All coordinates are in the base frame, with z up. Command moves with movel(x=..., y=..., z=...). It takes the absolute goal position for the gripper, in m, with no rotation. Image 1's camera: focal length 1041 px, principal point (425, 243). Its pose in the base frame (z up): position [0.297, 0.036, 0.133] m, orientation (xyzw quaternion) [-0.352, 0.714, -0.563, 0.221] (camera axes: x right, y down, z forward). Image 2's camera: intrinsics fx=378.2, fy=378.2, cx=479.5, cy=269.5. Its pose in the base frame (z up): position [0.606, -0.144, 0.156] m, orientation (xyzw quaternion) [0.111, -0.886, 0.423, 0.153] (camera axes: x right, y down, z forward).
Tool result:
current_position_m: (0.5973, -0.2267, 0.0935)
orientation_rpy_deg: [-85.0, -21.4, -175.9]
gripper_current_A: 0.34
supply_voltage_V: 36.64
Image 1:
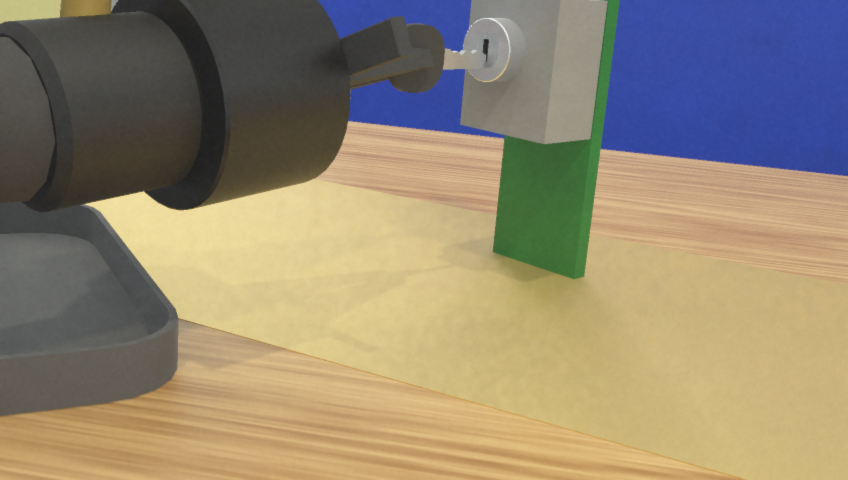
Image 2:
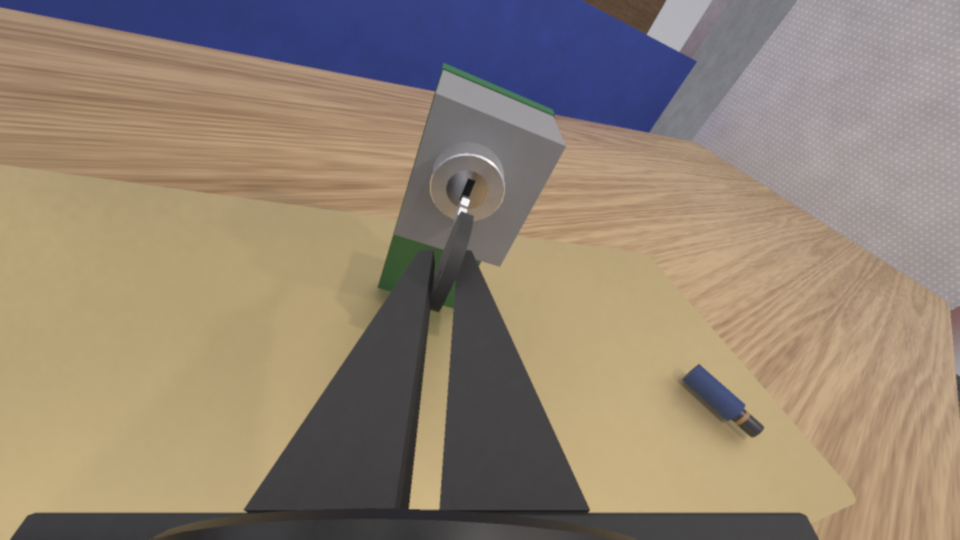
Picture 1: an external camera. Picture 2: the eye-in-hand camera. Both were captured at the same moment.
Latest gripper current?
0.34 A
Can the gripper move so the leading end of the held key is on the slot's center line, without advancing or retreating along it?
movel(x=0.5975, y=-0.2267, z=0.0966)
